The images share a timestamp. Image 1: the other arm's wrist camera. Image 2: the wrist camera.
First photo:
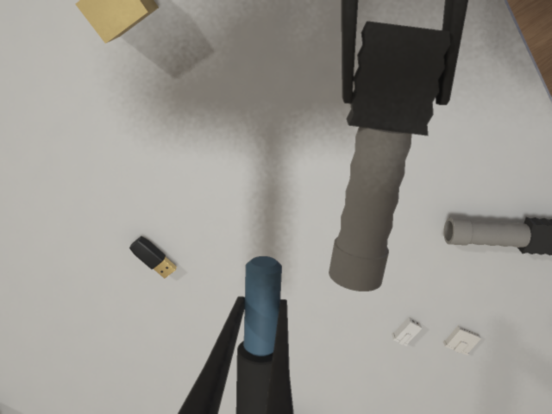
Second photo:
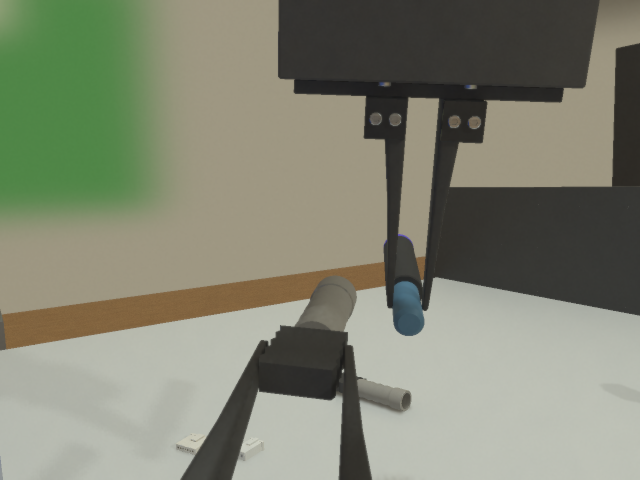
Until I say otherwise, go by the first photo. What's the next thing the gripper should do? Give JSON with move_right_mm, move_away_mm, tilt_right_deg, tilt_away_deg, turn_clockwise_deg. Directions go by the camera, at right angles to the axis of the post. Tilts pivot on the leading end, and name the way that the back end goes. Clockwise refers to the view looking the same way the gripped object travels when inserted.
{"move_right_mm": -33.1, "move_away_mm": 10.8, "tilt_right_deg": -5, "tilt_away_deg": 3, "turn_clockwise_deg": 0}
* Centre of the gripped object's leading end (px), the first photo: (355, 277)
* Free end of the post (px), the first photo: (263, 261)
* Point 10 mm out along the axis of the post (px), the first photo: (264, 236)
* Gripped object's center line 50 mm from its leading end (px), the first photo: (383, 137)
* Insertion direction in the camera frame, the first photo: [-0.04, 0.95, 0.31]
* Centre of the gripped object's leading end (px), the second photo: (335, 295)
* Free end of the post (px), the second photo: (409, 323)
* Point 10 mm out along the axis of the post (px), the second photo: (410, 333)
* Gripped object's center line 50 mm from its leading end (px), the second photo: (314, 339)
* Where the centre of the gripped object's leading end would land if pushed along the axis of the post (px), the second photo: (336, 294)
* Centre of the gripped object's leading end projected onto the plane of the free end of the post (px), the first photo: (354, 281)

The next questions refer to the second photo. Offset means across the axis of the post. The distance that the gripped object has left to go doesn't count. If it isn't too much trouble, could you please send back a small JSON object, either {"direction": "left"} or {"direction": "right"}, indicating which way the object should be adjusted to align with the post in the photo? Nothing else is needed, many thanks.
{"direction": "right"}

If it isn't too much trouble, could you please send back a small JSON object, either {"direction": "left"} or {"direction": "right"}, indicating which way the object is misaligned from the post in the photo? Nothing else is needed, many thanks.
{"direction": "left"}
